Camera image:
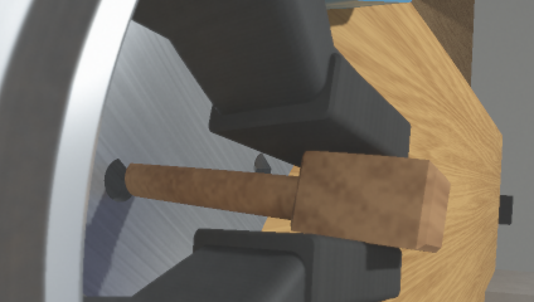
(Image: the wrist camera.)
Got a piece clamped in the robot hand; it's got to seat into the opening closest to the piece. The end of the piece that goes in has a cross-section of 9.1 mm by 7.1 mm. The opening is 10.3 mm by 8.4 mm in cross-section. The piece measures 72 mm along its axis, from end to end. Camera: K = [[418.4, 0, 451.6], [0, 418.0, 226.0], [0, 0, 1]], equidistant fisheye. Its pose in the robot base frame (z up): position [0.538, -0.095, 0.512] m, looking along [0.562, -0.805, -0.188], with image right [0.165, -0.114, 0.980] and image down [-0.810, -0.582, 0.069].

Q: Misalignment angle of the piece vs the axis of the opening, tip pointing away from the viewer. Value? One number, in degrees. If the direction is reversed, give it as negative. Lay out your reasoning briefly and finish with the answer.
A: If it were straight, the piece would be seen about 36° from end-on
It's seen about 36° from end-on
Its tail end leans 36 - 36 = 0°
=> 0
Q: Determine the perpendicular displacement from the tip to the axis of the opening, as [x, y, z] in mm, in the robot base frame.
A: [-2.0, 1.3, 0.0]
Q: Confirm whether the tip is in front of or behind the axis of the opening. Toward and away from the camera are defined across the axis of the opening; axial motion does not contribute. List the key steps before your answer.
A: Tip at (139, 177), opening at (121, 180)
Gap along the axis ≈ 5.1 mm
Pushed straight in, it lands at (128, 177)
Its miss has a component of 7.1 px away from the viewer
Scale that way ≈ 3.17 px/mm
Offset = 7.1 / 3.17 = 2.2 mm
=> behind
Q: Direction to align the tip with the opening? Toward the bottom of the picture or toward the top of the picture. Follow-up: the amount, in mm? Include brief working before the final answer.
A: Tip at (139, 177), opening at (121, 180)
Gap along the axis ≈ 5.1 mm
Pushed straight in, it lands at (128, 177)
Its miss has a component of 2.8 px toward the top of the picture
Scale that way ≈ 4.24 px/mm
Offset = 2.8 / 4.24 = 0.7 mm
=> 0.7 mm down
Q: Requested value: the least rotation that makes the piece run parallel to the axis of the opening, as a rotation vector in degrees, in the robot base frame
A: [-2, 3, 0]
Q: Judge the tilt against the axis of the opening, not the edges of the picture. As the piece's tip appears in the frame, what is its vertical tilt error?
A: Tip tilted up
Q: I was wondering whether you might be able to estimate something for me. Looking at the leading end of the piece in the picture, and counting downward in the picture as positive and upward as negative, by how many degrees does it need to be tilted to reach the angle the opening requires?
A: +3°
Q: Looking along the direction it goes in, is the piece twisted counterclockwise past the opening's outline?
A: Yes.
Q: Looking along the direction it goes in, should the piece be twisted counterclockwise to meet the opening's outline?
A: No.
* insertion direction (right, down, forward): [-0.98, -0.07, 0.19]
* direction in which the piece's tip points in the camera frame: [-0.97, -0.13, 0.19]
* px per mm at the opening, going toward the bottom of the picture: 4.3
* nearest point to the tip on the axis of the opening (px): (132, 180)
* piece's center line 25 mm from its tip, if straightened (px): (211, 177)
